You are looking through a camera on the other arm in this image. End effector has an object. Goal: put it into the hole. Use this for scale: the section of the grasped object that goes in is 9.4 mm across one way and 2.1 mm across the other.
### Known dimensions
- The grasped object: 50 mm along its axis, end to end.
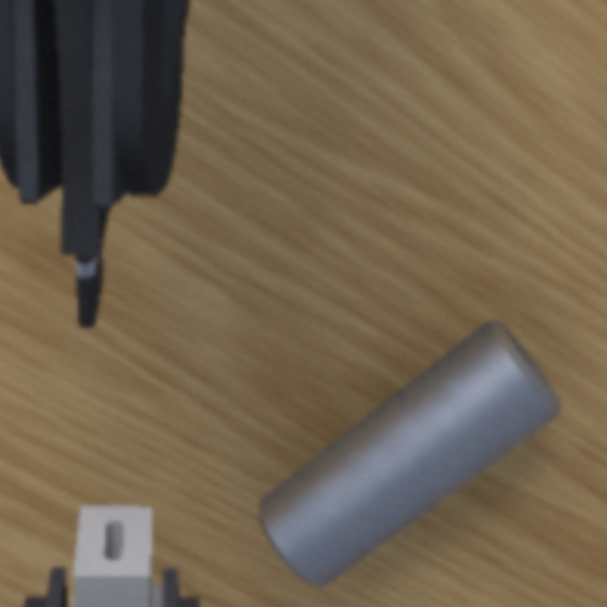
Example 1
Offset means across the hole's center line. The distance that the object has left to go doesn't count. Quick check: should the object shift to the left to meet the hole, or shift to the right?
It should shift to the right.
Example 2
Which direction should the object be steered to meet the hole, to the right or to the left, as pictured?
It should be steered to the right.
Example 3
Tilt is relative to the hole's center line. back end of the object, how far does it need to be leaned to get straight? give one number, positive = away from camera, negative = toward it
+16°
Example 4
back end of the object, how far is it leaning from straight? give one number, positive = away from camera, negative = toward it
-16°
